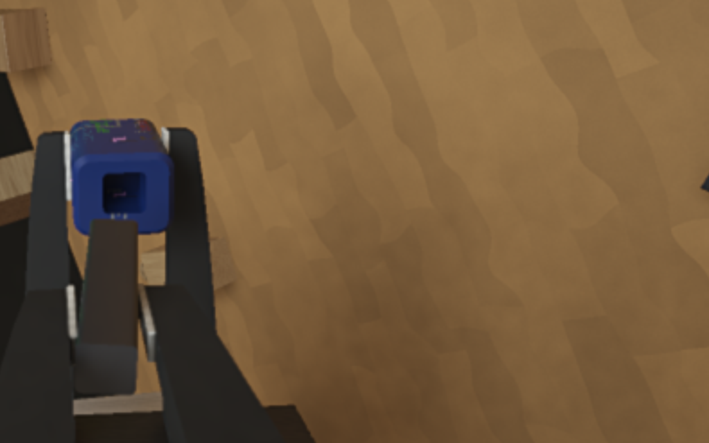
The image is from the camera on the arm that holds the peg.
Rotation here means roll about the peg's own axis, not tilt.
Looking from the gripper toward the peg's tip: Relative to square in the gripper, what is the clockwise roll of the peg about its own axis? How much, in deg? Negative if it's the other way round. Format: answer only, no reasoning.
1.6

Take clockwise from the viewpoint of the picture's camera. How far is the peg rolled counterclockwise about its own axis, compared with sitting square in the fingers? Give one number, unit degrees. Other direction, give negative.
-1.6
